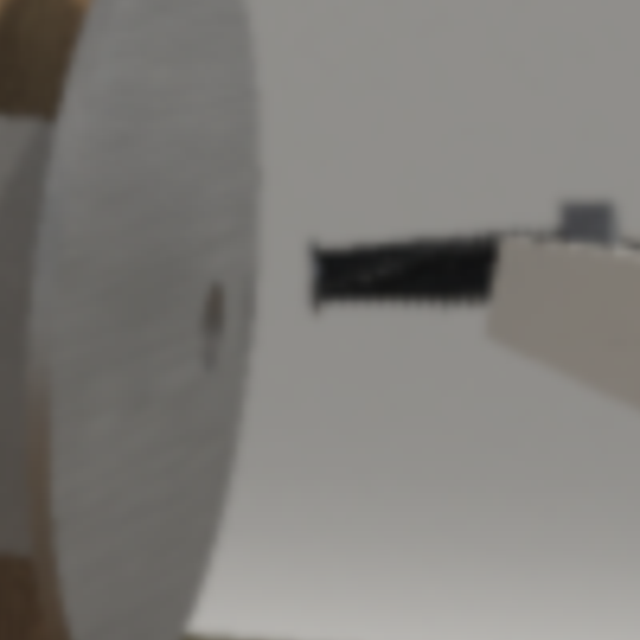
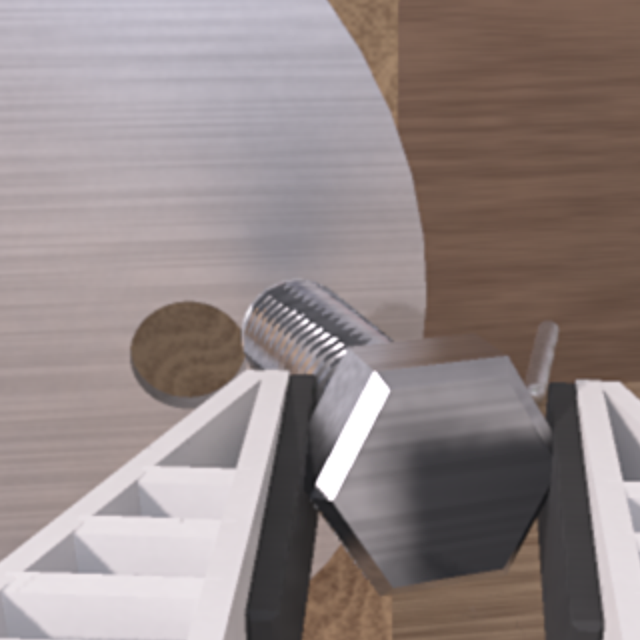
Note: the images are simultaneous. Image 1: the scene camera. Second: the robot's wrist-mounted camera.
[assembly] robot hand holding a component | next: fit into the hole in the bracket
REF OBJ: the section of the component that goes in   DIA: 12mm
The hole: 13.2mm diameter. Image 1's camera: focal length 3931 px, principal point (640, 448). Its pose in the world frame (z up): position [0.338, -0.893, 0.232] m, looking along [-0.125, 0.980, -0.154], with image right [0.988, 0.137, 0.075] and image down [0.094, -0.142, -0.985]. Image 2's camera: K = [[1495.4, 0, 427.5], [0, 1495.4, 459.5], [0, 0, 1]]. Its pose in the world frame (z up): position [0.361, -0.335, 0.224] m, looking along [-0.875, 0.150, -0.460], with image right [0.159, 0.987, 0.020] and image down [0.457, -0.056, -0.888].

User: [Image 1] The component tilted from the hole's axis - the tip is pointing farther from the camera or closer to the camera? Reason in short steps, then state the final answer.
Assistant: If it were straight, the component would be seen about 78° from end-on
It's seen about 88° from end-on
Its tail end leans 88 - 78 = 10° farther from the camera, so its tip points closer to the camera
Answer: Closer
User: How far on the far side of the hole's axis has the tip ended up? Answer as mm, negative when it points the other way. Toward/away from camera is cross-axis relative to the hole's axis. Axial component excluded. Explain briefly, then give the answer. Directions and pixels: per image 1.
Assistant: Image 1: tip at (311, 277), hole at (213, 326)
Image 2: tip at (294, 332), hole at (189, 356)
Let g be the gap along the axis, d the offset away from image 1's camera, and s the offset downward in image 1
s ≈ -8.5 mm
In image 1 it looks 13.7 mm out along the axis: 0.97 g + 0.23 d = 13.7
In image 2 it looks 10.9 mm across the axis (right is positive): 0.99 d - 0.12 s = 10.9
Solving: g = 11.8 mm, d = 10.0 mm
Answer: +10.0
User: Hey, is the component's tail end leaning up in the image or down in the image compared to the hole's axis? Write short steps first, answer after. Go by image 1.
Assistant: Tip at (311, 277)
20 mm back along its center line: (446, 270)
If it were straight, that would be at (443, 289)
The difference has a component of 18.9 px up in the image
At about 6.76 px/mm, that's 18.9 / 6.76 = 2.8 mm
Its tail end leans asin(2.8 / 20) = 8° that way, so its tip points down in the image
Answer: Up
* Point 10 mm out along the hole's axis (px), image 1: (279, 332)
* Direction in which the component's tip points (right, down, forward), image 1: [-1.00, 0.05, -0.04]
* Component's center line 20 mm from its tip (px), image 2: (350, 387)
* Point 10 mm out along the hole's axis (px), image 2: (191, 393)
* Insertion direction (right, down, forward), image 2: [-0.16, -0.46, 0.88]
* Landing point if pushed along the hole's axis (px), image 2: (285, 292)
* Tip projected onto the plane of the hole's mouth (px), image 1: (233, 270)
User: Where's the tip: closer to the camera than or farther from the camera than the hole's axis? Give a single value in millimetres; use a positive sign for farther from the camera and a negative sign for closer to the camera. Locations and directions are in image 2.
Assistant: -6.3
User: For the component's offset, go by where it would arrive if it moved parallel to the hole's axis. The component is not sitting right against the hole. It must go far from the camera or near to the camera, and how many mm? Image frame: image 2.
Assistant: Far from the camera, by 6.3 mm.
